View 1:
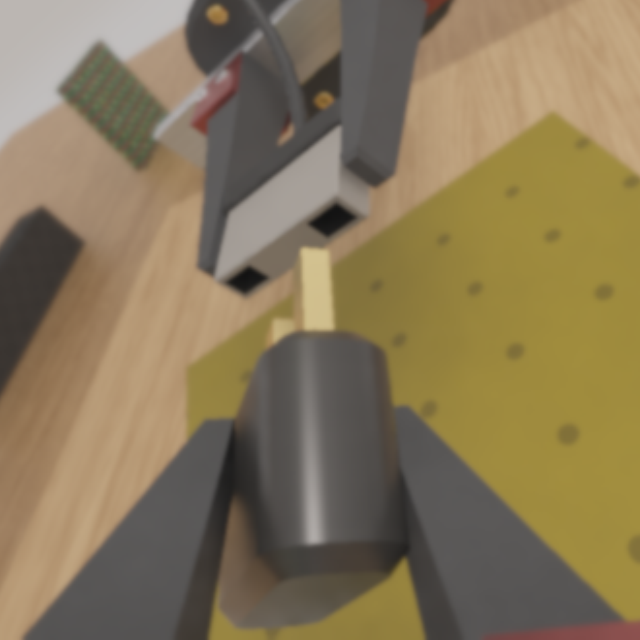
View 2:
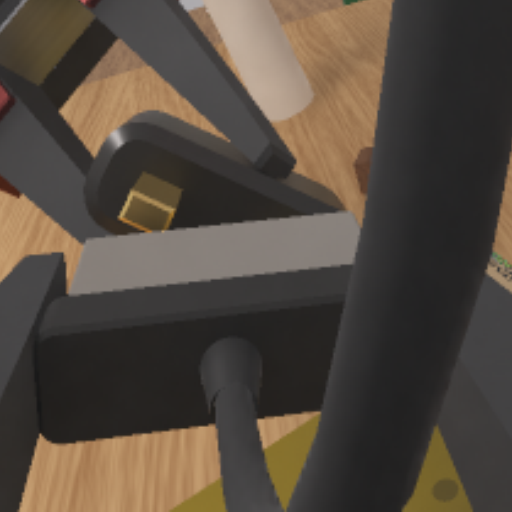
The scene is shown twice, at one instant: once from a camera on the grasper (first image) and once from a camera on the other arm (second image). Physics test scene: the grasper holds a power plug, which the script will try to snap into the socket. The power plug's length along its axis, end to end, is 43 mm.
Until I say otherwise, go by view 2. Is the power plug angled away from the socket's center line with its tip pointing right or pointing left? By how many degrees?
left, 1 deg
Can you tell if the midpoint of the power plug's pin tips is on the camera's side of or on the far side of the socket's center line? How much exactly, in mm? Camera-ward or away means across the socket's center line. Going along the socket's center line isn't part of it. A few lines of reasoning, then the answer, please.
View 2: tip at [224, 251], socket at [223, 255]
View 1: tip at [294, 294], socket at [287, 251]
Let g be the gap along the axis, d the offset away from view 2's camera, and s the offset to the right in view 2
s ≈ 0.2 mm
In view 2 it looks 0.5 mm out along the axis: 0.4 g - 0.92 d = 0.5
In view 1 it looks 6.8 mm out along the axis: 0.76 g + 0.39 d + 0.53 s = 6.8
Solving: g = 7.4 mm, d = 2.7 mm
Answer: far side, 2.7 mm
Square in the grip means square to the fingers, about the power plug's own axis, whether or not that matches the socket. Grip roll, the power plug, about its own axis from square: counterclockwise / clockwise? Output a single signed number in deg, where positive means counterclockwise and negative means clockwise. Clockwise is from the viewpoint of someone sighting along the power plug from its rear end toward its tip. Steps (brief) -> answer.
Across its tip, its midline runs from [124, 204] to [324, 297]
Square in the fingers, that would run from [138, 181] to [310, 321]
So it's rolled about 14° clockwise
Answer: -14
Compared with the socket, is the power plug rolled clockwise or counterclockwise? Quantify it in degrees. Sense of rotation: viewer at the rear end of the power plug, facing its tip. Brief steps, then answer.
Across its tip, its midline runs from [124, 204] to [324, 297]
Matched to the socket, that would run from [113, 262] to [333, 240]
So it's rolled about 29° counterclockwise
Answer: counterclockwise, 29 deg
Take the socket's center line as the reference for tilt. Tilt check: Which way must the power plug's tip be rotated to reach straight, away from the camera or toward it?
The tip must be rotated 10° away from the camera.
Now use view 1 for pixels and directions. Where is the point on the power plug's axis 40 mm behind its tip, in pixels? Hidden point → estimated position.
[302, 577]
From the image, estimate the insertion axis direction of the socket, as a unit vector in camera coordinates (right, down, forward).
[0.02, -0.67, 0.75]
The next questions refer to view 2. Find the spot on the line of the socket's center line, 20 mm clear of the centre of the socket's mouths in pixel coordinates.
[219, 195]
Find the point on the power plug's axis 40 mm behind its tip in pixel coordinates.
[225, 194]
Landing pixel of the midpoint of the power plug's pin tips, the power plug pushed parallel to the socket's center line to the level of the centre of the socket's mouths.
[226, 277]
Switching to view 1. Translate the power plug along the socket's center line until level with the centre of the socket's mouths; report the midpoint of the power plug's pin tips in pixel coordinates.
[298, 259]
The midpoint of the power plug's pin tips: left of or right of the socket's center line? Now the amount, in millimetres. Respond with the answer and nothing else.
right, 2.1 mm
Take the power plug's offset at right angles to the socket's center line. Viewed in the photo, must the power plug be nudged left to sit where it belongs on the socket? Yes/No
Yes
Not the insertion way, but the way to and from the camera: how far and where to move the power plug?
1.7 mm closer to the camera
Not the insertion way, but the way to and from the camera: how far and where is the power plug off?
1.7 mm too far from the camera
